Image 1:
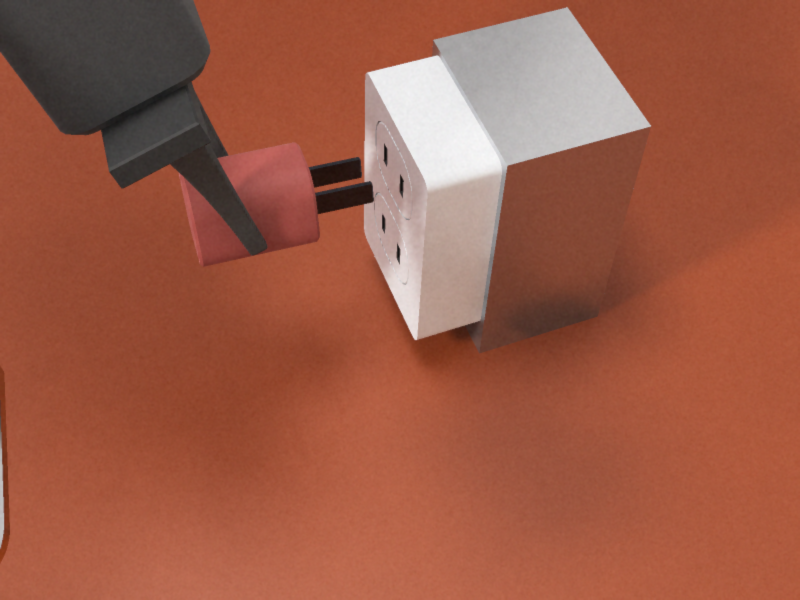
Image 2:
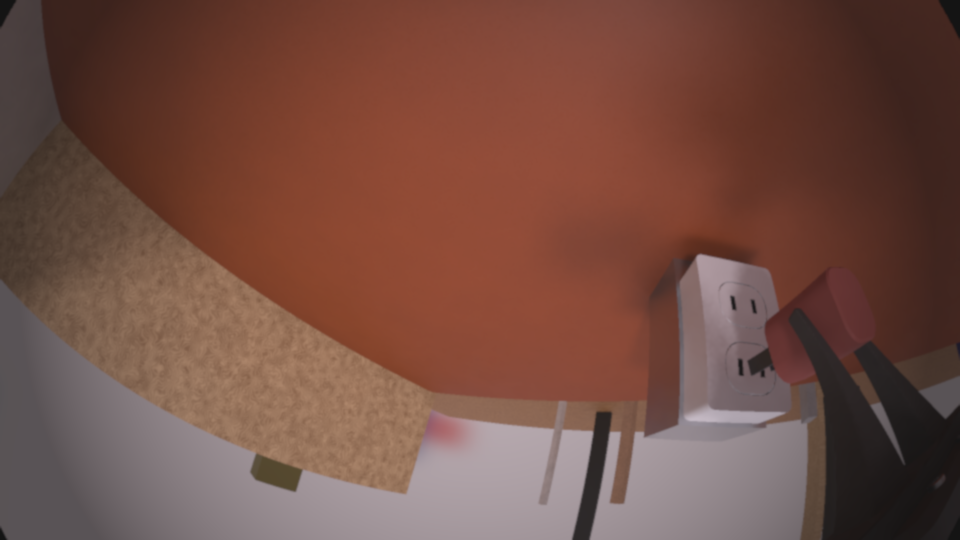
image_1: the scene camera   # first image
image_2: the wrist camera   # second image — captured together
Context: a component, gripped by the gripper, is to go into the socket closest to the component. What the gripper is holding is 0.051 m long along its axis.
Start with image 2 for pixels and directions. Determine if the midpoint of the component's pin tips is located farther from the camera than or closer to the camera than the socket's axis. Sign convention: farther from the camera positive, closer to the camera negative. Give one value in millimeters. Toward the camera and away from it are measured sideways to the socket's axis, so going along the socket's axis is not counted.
-4
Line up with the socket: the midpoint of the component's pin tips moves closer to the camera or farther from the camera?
Farther
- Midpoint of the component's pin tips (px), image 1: (366, 179)
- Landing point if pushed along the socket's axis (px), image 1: (397, 170)
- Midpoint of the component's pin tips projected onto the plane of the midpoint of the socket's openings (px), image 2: (747, 374)
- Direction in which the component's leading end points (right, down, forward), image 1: [0.96, -0.22, 0.18]
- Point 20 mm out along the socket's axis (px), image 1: (327, 188)
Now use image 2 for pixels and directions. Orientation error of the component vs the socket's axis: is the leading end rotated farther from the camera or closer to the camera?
Closer
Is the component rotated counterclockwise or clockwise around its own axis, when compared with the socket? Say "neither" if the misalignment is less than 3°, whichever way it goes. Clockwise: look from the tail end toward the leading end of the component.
Counterclockwise
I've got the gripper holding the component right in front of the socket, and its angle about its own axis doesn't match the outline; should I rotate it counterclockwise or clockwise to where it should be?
Rotate it 14° clockwise.
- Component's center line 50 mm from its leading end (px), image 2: (852, 302)
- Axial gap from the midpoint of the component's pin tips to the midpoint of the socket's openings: 9 mm
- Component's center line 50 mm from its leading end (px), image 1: (191, 216)
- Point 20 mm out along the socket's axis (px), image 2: (780, 349)
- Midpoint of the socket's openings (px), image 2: (751, 368)
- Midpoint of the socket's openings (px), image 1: (393, 170)
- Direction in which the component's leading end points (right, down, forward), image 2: [0.02, 0.55, 0.84]
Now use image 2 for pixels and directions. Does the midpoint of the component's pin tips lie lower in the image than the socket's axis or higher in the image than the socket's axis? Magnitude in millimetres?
Lower, 1 mm
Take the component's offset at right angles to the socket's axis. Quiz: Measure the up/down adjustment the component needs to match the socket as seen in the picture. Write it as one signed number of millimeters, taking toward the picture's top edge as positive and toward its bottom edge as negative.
+1 mm
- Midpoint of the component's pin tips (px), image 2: (759, 366)
